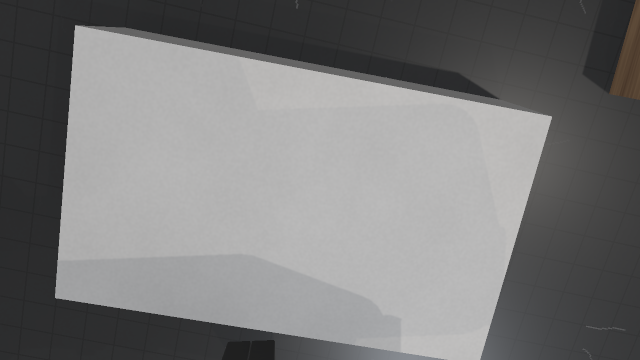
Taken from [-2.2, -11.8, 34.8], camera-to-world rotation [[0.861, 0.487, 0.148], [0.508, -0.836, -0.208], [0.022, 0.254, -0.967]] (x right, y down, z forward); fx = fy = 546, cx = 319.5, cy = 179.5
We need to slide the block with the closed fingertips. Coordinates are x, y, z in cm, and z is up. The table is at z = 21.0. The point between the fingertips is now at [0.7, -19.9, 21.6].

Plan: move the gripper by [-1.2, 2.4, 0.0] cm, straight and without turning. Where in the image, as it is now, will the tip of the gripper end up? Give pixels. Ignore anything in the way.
[255, 267]

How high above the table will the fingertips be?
0.6 cm

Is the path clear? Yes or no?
No

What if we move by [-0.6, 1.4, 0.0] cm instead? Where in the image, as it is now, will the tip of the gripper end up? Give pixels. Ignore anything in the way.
[256, 305]

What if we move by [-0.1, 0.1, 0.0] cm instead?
[251, 352]
